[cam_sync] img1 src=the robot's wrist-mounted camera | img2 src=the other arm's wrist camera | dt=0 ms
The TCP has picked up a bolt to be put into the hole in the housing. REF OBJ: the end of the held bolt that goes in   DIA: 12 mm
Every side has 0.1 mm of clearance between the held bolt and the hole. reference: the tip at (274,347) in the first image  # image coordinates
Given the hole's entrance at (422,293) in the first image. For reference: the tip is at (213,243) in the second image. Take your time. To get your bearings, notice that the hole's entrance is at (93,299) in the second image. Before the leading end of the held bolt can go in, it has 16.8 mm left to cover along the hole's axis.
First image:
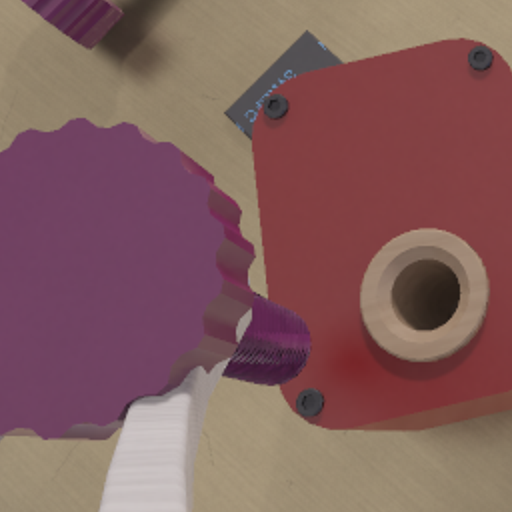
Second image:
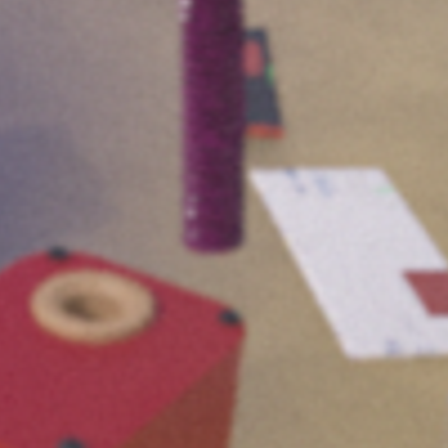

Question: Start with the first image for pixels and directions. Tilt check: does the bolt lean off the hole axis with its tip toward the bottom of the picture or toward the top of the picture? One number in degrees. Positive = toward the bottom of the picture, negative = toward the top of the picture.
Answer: 3
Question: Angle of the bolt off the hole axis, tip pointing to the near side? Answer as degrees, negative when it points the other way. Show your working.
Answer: If it were straight, the bolt would be seen about 21° from end-on
It's seen about 14° from end-on
Its tail end leans 21 - 14 = 7° to the near side, so its tip points to the far side
Answer: -7
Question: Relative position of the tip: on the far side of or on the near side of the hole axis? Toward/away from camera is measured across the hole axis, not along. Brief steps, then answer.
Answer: The first image: tip at (274,347), hole at (422,293)
The second image: tip at (213,243), hole at (93,299)
Let g be the gap along the axis, d the offset away from the first image's camera, and s the offset downward in the first image
s ≈ 15.3 mm
In the first image it looks 16.8 mm out along the axis: 0.26 g + 0.96 d - 0.14 s = 16.8
In the second image it looks 11.6 mm out along the axis: 0.87 g - 0.44 d + 0.24 s = 11.6
Solving: g = 16.8 mm, d = 15.2 mm
Answer: Far side
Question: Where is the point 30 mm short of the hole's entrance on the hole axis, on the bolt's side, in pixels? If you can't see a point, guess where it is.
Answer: (375,269)
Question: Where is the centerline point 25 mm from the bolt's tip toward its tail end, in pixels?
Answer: (230,331)
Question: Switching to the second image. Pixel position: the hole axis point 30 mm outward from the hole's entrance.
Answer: (104,155)
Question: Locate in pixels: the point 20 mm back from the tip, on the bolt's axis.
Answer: (213,138)
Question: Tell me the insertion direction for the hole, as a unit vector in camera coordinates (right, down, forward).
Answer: [-0.02, 0.92, 0.38]
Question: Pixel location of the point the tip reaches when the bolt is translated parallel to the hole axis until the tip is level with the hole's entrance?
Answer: (204,323)
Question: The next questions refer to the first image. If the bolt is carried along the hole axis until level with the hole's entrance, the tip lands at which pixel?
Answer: (309,354)
